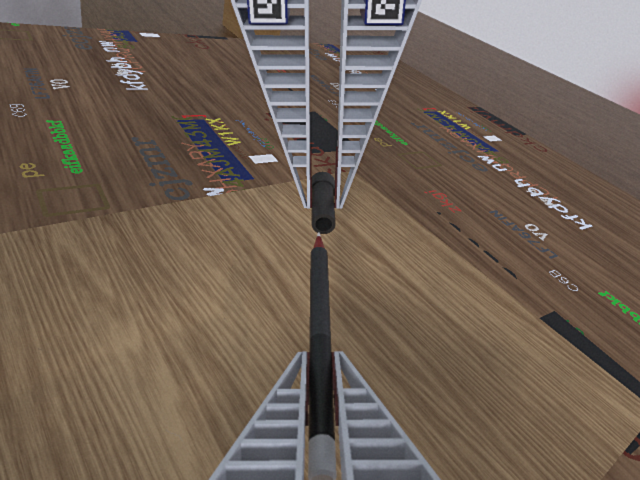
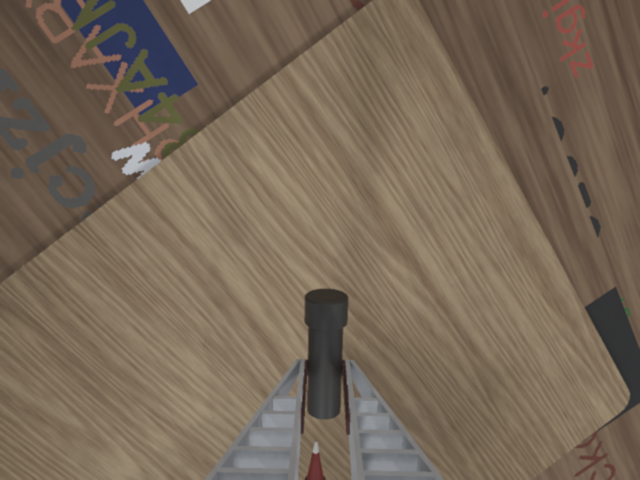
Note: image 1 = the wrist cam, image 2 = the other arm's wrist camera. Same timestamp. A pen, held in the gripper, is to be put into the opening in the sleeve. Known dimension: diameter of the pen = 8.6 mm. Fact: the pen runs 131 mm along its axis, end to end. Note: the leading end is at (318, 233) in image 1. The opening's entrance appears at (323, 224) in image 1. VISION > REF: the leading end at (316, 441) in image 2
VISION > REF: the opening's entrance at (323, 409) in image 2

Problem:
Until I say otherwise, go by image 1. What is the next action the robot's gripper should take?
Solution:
Shift the pen 2.8 mm right and 2.9 mm to the far side. Then slide it straight in.
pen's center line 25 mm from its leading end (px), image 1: (319, 262)
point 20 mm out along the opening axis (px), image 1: (324, 245)
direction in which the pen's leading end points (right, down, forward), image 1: [-0.01, -0.58, 0.82]
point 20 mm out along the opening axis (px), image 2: (322, 452)
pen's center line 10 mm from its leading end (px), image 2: (315, 462)
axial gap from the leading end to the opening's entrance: 12.7 mm
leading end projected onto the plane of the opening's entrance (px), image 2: (316, 413)
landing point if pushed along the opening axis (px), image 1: (318, 220)
